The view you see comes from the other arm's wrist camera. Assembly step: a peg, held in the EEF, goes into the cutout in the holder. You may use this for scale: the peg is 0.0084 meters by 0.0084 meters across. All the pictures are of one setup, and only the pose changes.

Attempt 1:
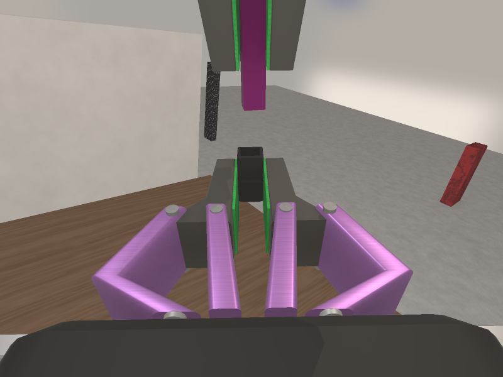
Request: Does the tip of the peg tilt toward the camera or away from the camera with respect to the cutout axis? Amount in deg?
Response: 0.0°

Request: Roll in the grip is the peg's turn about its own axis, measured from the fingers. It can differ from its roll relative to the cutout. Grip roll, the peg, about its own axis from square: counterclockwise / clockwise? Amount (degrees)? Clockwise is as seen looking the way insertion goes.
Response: 8.5° counterclockwise

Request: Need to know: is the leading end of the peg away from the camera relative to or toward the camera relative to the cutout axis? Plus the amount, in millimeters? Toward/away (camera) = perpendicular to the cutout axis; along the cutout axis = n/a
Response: 3.1 mm toward
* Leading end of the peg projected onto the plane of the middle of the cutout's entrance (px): x=253, y=154
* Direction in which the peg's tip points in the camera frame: [0.01, 0.86, 0.51]

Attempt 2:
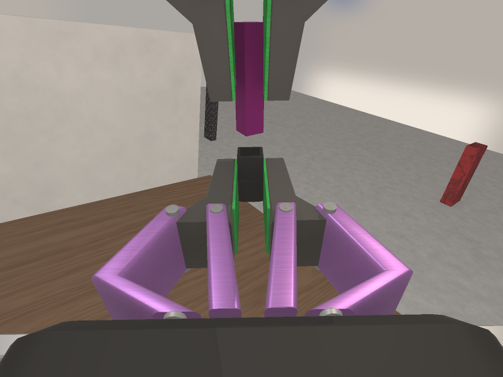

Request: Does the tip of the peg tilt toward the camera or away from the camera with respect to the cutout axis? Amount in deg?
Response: 0.2° away

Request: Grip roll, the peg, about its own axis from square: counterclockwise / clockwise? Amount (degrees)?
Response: 30.1° counterclockwise

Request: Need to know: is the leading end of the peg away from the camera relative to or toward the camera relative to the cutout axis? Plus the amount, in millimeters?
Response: 1.5 mm toward
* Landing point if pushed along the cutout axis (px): x=250, y=152
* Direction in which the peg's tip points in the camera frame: [0.00, 0.86, 0.51]

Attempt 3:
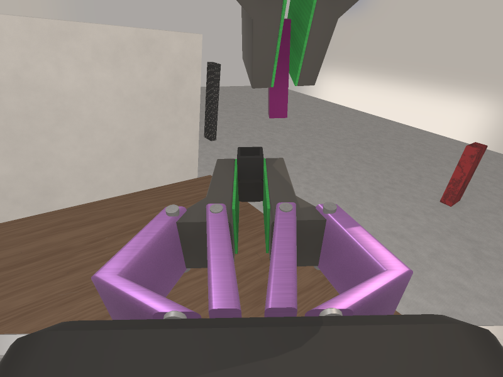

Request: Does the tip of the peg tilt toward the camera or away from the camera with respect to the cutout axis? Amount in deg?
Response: 0.4° away

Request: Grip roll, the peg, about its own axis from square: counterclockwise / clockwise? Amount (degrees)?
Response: 10.6° clockwise

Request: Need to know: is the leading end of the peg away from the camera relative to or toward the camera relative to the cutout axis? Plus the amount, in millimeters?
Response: 20.0 mm away
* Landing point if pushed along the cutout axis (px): x=276, y=135
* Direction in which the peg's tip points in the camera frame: [0.02, 0.86, 0.51]

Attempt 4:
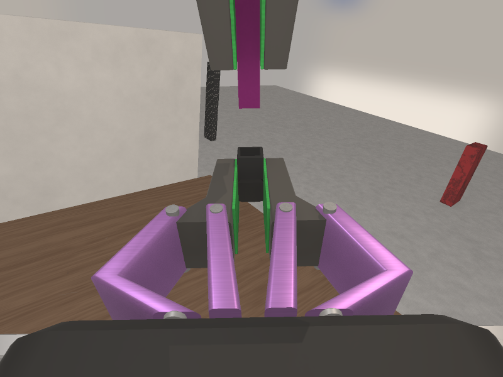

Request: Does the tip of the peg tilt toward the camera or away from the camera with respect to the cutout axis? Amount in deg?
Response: 0.0°

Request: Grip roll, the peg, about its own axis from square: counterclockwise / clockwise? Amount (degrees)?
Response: 0.0°

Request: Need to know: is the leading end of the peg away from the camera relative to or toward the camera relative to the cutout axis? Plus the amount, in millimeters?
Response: 0.0 mm
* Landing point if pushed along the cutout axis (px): x=250, y=151
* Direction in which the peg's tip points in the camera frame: [0.01, 0.86, 0.51]
